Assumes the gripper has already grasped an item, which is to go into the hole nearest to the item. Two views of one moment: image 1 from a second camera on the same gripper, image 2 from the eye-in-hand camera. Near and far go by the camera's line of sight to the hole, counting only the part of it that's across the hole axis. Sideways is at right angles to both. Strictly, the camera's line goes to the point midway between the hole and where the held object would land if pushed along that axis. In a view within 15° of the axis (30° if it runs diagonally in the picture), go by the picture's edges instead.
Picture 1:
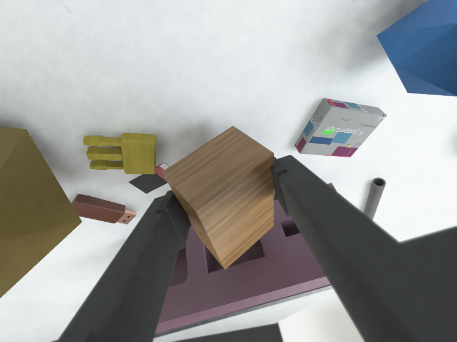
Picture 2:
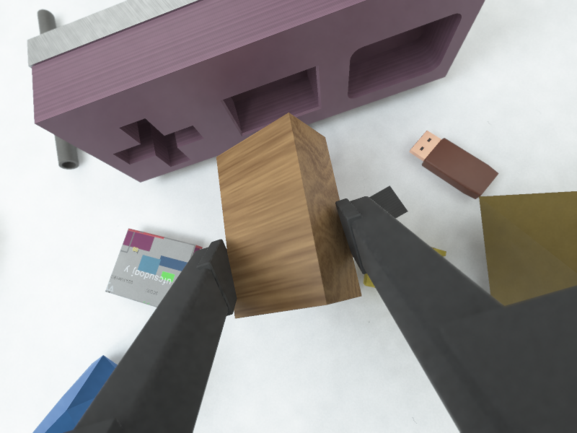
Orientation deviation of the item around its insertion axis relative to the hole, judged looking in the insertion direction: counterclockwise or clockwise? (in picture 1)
counterclockwise
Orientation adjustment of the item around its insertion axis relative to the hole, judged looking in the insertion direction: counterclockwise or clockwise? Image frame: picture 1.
clockwise
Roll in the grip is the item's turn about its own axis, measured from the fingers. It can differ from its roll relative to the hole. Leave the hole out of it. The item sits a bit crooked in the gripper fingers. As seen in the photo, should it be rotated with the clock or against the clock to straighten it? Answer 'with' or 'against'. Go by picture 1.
with
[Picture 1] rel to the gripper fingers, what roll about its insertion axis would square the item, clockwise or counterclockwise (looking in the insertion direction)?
clockwise
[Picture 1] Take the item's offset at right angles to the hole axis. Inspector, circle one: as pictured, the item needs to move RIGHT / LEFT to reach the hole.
Left
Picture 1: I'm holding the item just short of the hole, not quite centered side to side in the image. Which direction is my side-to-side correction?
Leftward.
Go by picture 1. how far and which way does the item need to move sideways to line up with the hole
7 mm left
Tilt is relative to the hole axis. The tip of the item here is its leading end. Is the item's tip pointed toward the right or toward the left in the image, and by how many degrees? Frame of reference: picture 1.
Toward the left, 6.2°
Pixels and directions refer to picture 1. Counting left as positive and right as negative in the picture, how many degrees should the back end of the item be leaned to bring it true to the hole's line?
6.2°
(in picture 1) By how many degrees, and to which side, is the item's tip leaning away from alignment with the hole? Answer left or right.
6.2 degrees, left
